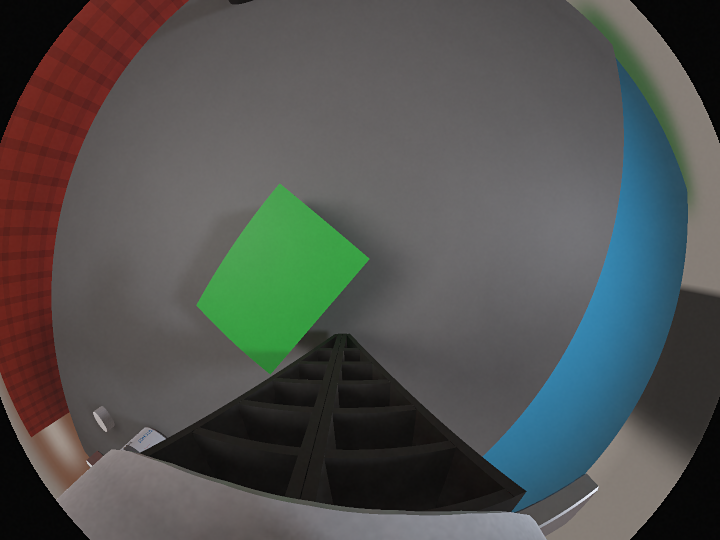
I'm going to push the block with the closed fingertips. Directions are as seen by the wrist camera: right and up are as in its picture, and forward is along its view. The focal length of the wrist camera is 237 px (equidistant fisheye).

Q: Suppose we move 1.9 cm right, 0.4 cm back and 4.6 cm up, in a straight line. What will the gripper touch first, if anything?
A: The block

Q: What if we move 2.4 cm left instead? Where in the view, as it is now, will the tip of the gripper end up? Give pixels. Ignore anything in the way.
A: (300, 343)
